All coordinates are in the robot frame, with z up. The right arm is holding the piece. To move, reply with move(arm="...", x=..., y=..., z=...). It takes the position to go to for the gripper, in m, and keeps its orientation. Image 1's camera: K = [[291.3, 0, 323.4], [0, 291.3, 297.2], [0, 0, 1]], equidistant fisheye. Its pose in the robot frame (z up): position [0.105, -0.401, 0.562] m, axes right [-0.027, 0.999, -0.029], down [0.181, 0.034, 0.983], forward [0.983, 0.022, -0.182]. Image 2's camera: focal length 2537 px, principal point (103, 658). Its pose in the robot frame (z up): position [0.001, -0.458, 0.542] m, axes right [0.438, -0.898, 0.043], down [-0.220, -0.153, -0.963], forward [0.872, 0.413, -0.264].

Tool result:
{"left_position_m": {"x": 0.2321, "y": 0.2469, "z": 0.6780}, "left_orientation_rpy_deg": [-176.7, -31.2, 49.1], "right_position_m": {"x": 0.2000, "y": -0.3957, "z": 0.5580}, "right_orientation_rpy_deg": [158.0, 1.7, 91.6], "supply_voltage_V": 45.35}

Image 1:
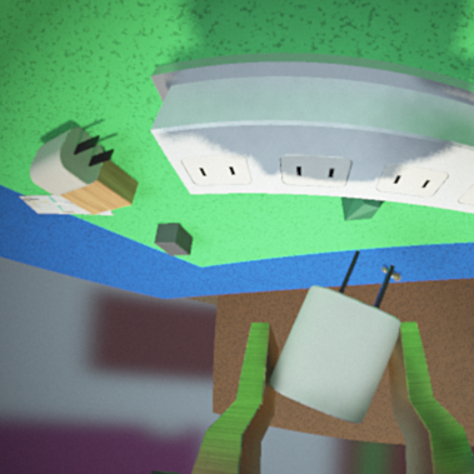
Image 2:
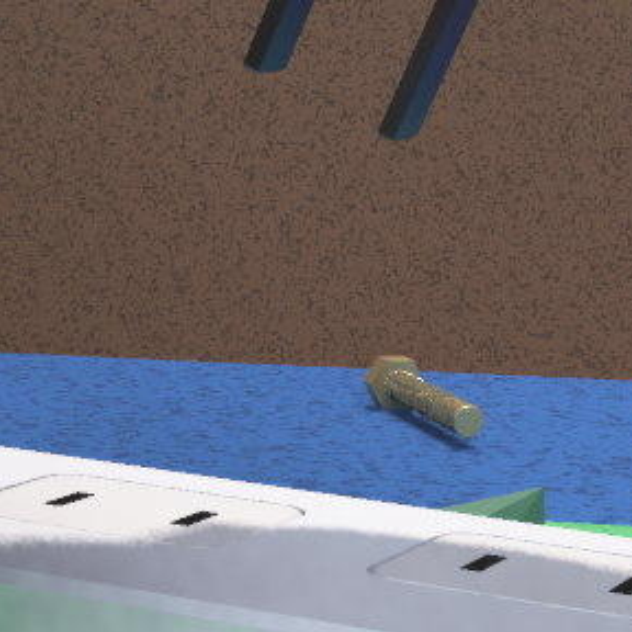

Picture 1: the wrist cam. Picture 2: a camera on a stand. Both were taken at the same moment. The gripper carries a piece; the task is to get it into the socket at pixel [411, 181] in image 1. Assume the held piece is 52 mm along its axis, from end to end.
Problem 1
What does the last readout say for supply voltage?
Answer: 45.35 V
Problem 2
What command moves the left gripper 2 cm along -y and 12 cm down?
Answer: move(arm="left", x=0.2321, y=0.2269, z=0.5580)
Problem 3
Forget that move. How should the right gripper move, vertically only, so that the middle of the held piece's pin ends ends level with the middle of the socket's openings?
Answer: move(arm="right", x=0.2000, y=-0.3957, z=0.5214)
